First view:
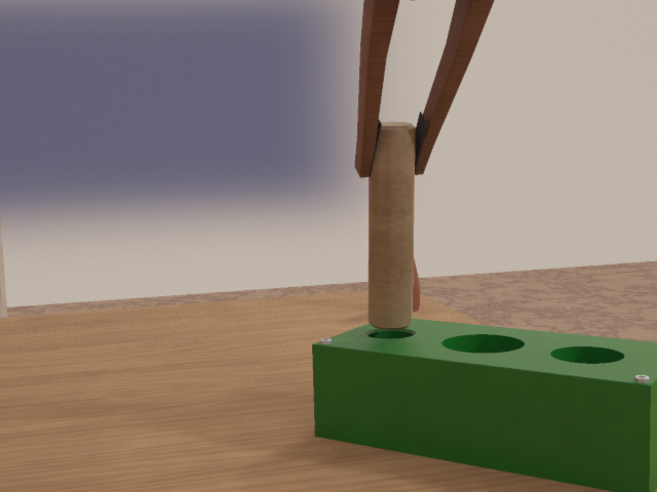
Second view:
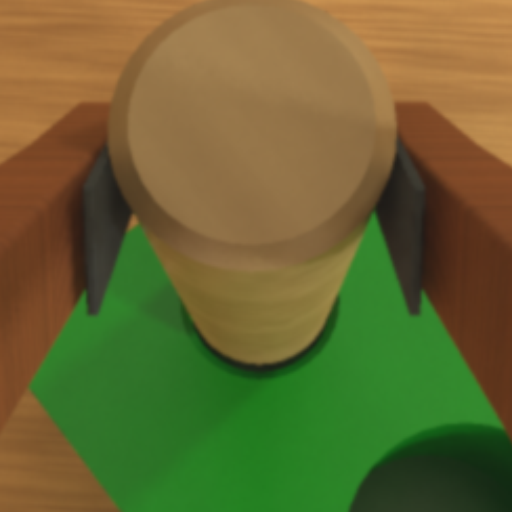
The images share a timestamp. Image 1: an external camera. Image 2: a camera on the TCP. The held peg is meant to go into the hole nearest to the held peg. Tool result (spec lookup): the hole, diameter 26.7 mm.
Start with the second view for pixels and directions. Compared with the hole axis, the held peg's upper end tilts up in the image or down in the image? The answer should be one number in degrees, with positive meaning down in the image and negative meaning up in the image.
6
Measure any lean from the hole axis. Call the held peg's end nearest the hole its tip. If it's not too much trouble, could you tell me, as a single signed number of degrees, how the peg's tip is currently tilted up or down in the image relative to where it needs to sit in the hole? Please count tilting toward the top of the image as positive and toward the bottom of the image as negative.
+6°
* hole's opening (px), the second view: [259, 299]
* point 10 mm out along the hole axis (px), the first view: [389, 316]
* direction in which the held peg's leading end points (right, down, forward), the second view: [0.01, 0.24, 0.97]
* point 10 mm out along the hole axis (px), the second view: [260, 286]
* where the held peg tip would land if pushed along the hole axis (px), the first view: [390, 333]
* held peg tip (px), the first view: [390, 324]
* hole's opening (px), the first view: [390, 333]
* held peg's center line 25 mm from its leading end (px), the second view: [258, 272]
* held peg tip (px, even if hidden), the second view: [259, 292]
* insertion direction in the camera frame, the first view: [0.03, 0.99, 0.13]
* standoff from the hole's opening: 5.3 mm
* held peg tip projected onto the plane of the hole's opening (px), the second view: [259, 299]
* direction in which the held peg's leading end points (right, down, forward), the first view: [0.00, 0.97, 0.24]
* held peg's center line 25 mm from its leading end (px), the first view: [390, 283]
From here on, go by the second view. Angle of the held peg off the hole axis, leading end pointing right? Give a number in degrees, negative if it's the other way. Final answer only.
1
